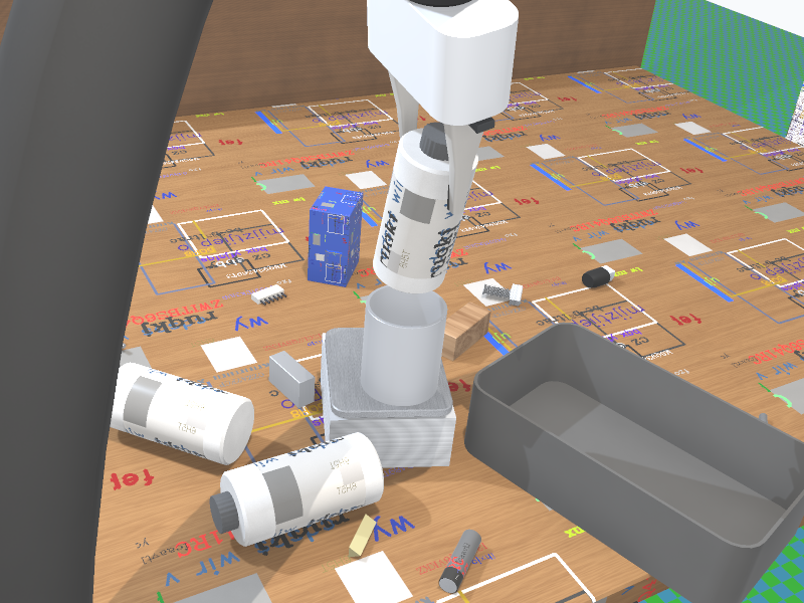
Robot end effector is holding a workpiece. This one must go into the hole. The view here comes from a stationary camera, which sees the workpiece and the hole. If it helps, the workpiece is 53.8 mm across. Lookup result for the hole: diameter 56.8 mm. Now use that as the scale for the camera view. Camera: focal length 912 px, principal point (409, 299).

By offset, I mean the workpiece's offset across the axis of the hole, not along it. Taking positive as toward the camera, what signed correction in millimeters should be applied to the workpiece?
-2 mm

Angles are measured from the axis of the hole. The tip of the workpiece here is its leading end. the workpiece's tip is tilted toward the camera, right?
no

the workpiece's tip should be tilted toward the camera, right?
yes

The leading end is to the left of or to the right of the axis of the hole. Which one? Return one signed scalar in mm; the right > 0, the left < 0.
-1

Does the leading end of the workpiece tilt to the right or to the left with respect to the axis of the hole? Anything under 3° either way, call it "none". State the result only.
left

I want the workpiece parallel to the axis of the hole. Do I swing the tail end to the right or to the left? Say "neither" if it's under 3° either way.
left

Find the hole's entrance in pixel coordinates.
(406, 305)

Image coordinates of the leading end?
(408, 270)

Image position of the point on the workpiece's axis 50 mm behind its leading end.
(422, 217)

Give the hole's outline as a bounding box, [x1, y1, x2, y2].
[369, 285, 444, 326]

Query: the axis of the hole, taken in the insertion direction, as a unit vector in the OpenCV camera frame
[-0.09, 0.84, 0.54]

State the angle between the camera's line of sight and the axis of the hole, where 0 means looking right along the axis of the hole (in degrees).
57.1°

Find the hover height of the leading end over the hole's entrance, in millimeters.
32 mm

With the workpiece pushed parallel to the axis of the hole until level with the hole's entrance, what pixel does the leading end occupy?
(404, 306)

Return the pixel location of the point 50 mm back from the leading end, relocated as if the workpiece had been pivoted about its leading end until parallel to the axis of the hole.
(414, 210)

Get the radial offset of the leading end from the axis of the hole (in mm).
3 mm
